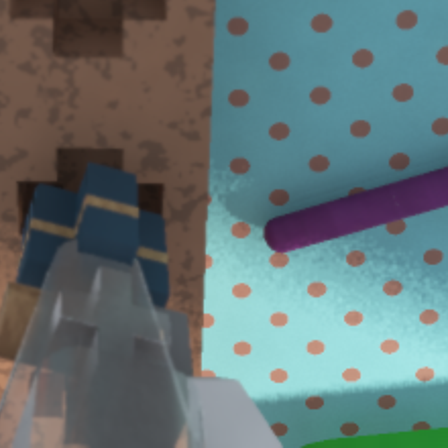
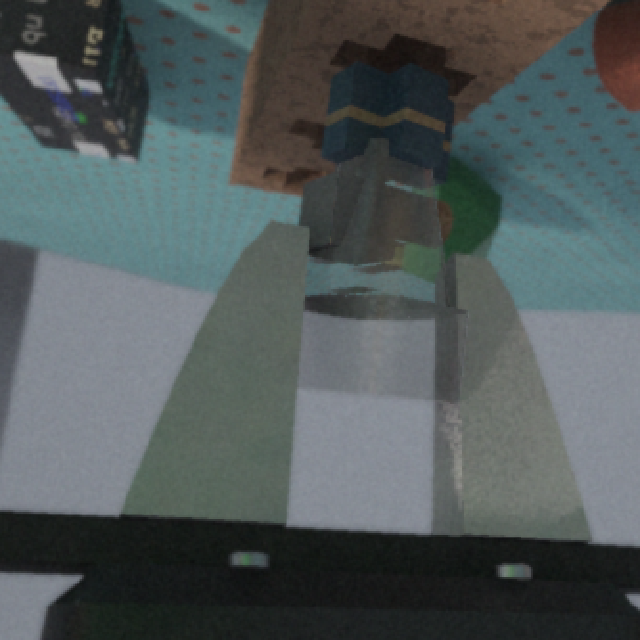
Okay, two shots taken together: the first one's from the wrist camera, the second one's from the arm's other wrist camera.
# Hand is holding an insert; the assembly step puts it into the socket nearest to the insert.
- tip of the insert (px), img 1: (94, 217)
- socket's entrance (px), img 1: (90, 209)
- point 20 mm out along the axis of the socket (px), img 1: (85, 317)
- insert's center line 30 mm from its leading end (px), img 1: (87, 403)
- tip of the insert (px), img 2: (395, 87)
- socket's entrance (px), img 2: (403, 70)
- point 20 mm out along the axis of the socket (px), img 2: (390, 182)
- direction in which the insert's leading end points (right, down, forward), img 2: [0.10, -0.98, 0.17]
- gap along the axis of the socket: 3 mm
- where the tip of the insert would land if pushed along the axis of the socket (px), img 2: (397, 71)
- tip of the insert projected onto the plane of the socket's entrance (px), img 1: (94, 204)

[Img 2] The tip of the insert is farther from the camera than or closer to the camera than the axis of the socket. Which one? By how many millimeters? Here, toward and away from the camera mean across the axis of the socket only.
farther, 1 mm

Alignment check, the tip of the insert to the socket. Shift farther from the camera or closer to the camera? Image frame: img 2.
closer

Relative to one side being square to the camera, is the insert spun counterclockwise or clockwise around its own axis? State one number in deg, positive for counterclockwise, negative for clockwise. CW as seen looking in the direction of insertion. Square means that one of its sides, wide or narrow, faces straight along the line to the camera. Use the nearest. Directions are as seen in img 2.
-32

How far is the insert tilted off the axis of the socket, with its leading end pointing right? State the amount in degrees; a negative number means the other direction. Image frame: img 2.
0

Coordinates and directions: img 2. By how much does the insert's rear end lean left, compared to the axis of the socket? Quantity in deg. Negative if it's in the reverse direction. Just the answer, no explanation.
0

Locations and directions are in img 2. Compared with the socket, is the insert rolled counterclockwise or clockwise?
clockwise

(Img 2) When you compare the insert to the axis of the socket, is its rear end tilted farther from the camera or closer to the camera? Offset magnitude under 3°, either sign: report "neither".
neither

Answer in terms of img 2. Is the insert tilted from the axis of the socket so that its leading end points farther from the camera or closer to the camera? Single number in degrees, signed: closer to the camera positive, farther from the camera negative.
0

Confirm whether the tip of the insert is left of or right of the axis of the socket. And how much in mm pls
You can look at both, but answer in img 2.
left, 1 mm

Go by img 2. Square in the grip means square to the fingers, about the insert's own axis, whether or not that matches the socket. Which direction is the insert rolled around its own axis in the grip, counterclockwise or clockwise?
clockwise

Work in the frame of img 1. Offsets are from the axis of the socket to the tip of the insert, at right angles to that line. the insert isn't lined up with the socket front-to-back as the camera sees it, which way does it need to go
back, away from the camera

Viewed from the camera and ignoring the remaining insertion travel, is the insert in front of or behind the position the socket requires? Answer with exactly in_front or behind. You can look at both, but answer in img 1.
in_front

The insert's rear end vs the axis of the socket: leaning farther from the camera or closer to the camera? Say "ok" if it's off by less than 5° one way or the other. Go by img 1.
ok
